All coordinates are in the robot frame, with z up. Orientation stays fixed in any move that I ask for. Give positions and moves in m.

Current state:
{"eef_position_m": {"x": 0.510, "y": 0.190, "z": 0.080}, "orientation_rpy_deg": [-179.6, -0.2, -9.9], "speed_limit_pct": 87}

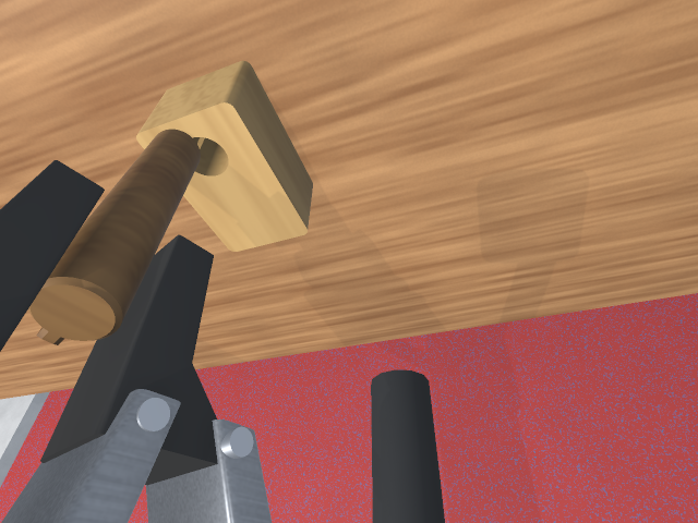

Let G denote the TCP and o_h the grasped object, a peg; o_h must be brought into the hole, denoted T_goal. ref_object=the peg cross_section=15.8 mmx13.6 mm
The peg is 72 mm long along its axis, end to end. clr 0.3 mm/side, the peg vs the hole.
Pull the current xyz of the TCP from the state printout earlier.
{"x": 0.510, "y": 0.190, "z": 0.080}
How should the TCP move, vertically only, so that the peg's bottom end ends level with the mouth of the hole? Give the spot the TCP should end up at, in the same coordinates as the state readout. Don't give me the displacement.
{"x": 0.510, "y": 0.190, "z": 0.077}
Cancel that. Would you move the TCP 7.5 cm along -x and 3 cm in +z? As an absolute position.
{"x": 0.435, "y": 0.190, "z": 0.110}
